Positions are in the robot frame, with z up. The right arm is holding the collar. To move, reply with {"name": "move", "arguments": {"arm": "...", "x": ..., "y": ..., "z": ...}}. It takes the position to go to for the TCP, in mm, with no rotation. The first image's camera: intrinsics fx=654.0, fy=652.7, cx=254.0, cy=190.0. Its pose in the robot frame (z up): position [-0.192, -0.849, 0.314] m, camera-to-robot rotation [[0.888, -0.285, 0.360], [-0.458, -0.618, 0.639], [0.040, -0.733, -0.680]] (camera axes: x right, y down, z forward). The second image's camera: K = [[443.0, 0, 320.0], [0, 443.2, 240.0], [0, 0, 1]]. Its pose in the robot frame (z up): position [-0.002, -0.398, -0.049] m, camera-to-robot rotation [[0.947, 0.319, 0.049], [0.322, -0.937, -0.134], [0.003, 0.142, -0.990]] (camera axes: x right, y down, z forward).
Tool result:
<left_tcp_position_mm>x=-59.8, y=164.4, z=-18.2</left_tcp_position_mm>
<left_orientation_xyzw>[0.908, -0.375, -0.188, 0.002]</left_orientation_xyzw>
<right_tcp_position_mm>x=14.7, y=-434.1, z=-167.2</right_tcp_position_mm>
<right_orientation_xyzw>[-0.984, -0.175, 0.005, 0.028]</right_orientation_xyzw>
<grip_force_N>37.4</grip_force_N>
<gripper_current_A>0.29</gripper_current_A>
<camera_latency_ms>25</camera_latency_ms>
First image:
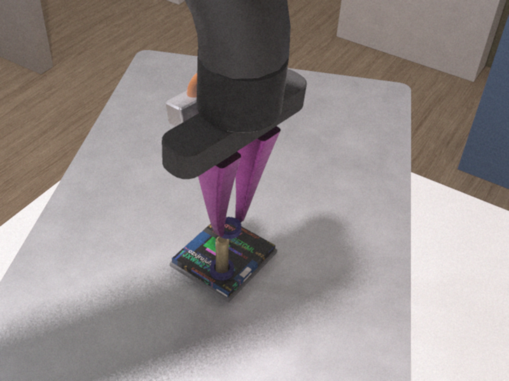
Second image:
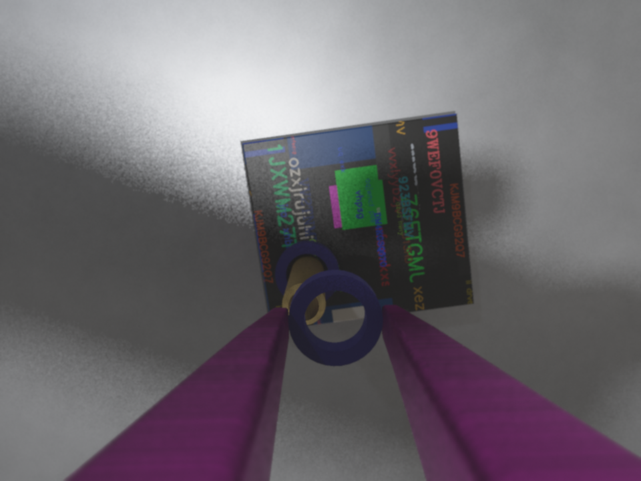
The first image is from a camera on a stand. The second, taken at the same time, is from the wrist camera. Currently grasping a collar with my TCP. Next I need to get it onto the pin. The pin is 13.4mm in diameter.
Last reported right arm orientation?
[-0.984, -0.175, 0.005, 0.028]

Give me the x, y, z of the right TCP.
x=14.7, y=-434.1, z=-167.2

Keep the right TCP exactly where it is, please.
{"name": "move", "arguments": {"arm": "right", "x": 14.7, "y": -434.1, "z": -167.2}}
